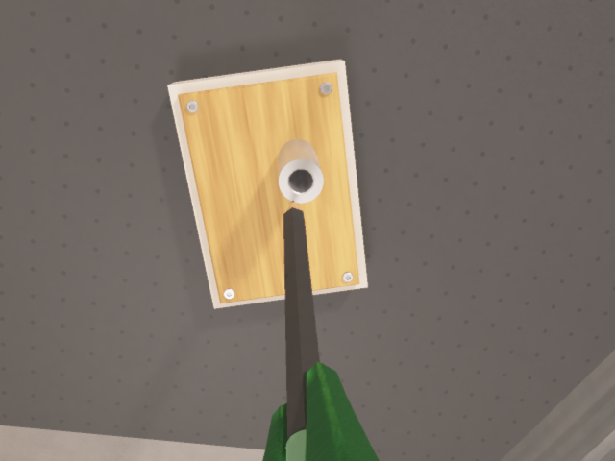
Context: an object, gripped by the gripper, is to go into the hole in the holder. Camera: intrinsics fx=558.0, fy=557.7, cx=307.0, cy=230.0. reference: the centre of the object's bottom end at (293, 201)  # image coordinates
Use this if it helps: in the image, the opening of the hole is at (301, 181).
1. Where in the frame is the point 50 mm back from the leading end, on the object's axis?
(297, 263)
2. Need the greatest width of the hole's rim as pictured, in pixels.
24 px
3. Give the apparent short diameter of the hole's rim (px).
23 px
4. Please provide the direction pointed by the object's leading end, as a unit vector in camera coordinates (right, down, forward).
[-0.05, -0.41, 0.91]
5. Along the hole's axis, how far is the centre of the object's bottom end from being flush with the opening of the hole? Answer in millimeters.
Unclear when looking along the axis: roughly 0 to 6 mm. A side view would settle it.
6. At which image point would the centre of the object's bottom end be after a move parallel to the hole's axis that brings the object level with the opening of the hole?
(293, 201)
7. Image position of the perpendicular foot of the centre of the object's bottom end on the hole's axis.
(301, 181)
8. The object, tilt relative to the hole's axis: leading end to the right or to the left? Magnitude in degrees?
Right, 1°
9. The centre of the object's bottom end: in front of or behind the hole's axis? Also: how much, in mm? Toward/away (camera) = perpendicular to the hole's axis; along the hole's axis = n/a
Behind, 7.1 mm
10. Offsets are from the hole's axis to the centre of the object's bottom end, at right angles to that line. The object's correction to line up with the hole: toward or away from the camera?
Toward
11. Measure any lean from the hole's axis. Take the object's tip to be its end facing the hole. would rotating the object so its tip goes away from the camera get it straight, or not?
yes
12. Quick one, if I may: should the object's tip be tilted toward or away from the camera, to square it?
Away
